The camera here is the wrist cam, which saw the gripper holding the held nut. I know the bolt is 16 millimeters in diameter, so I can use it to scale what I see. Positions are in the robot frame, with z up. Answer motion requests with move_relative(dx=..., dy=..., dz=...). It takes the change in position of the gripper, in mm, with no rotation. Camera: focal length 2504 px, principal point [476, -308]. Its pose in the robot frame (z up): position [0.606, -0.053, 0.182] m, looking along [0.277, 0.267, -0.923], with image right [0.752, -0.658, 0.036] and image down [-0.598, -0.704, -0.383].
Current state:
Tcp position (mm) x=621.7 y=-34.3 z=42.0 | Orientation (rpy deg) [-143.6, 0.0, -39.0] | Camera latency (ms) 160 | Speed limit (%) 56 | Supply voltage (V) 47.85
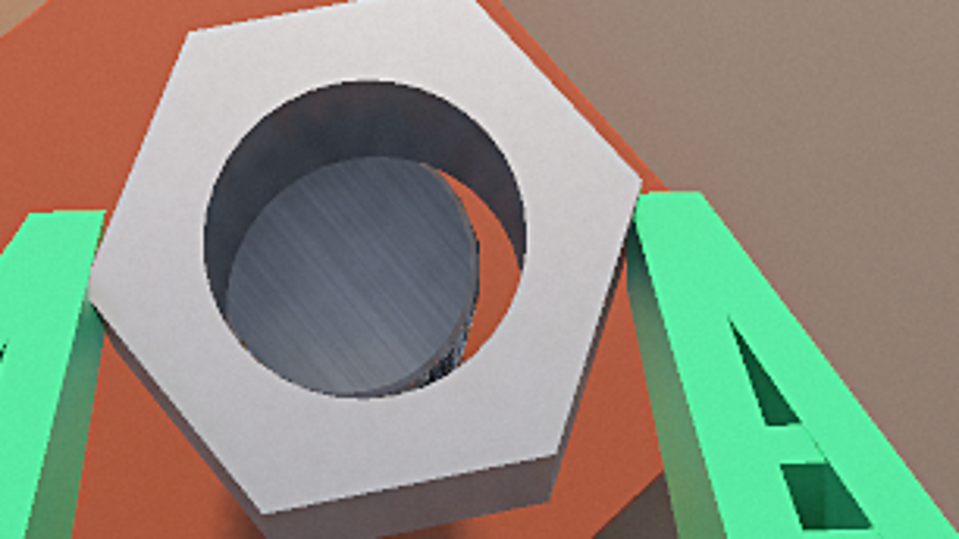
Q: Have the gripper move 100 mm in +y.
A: move_relative(dx=0.0, dy=100.0, dz=0.0)
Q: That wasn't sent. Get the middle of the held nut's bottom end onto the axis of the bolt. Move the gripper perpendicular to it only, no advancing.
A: move_relative(dx=0.2, dy=2.9, dz=0.0)
